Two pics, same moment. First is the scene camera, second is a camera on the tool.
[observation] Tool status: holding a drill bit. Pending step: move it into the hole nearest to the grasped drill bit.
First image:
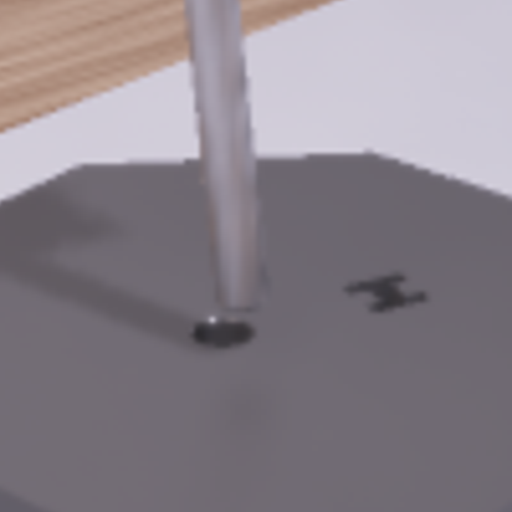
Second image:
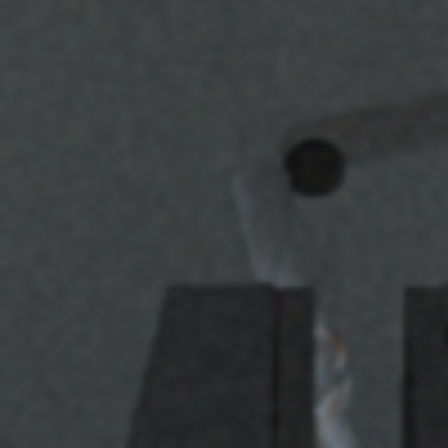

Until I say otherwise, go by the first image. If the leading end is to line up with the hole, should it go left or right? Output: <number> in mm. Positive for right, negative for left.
-1.7
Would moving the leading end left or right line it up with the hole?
left
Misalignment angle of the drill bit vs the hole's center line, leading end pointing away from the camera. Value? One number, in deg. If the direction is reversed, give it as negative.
-6
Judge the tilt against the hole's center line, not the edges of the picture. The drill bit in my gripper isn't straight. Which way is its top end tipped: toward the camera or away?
Away from the camera.
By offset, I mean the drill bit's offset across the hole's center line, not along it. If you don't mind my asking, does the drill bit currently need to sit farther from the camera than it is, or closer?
farther
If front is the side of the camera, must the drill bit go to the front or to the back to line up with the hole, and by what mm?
To the back, 3.9 mm.
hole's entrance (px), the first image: (223, 332)
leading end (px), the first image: (243, 304)
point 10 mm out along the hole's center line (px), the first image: (220, 221)
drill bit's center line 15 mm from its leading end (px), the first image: (224, 127)
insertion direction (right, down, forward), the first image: [0.05, 0.94, 0.34]
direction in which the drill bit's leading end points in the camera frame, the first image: [0.12, 0.97, 0.23]
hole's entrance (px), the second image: (314, 169)
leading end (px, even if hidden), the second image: (260, 181)
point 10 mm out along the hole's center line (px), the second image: (315, 221)
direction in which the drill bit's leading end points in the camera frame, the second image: [-0.14, -0.49, 0.86]
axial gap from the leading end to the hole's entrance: 4.5 mm
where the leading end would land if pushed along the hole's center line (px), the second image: (261, 159)
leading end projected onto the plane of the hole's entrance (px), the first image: (244, 354)
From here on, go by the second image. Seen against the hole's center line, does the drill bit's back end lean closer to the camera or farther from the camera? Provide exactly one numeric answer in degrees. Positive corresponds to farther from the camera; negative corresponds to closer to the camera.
0
